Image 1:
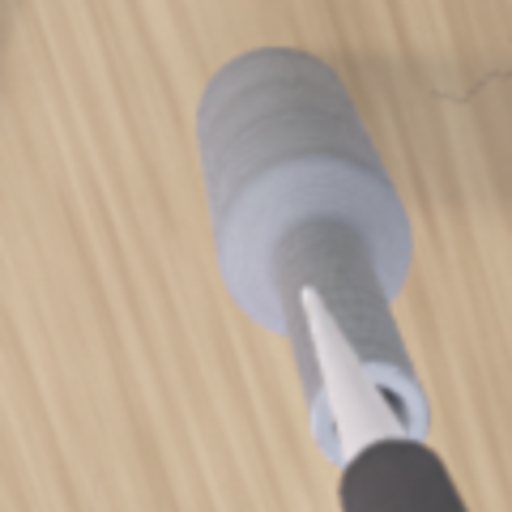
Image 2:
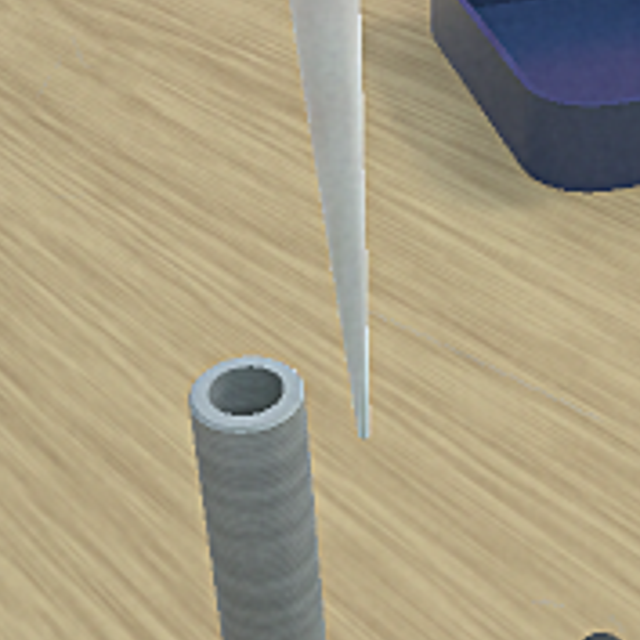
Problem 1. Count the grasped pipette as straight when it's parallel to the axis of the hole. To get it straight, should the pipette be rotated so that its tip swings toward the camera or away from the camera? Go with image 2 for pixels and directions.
Toward the camera
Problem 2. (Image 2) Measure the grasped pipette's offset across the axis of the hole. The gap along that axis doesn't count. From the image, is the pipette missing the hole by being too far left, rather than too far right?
No
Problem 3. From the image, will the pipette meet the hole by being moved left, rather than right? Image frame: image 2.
Yes
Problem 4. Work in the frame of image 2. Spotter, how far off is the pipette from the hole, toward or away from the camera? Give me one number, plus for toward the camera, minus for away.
+10 mm
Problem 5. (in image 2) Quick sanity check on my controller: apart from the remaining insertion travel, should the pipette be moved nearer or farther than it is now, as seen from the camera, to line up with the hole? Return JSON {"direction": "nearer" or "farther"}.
{"direction": "farther"}
